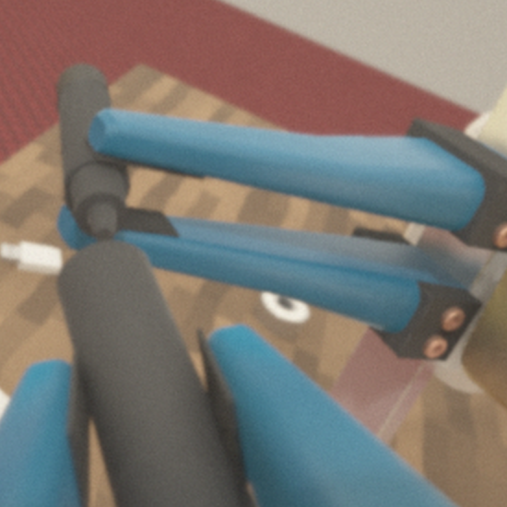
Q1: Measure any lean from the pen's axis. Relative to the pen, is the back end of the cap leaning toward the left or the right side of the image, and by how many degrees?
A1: Toward the right side, 8 degrees
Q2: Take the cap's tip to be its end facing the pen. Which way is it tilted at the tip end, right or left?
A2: left
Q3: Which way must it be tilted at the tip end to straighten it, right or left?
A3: right
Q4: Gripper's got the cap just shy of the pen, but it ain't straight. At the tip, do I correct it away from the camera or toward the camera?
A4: Away
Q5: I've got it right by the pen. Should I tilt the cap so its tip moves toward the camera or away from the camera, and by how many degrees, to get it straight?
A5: Tip away from the camera, 9°
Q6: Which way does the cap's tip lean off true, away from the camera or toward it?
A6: Toward
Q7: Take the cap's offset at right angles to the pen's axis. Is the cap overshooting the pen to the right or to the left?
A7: left
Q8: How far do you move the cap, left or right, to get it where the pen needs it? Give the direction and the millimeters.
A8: 1 mm right
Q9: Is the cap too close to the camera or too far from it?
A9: Too close
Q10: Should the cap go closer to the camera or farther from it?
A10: Farther
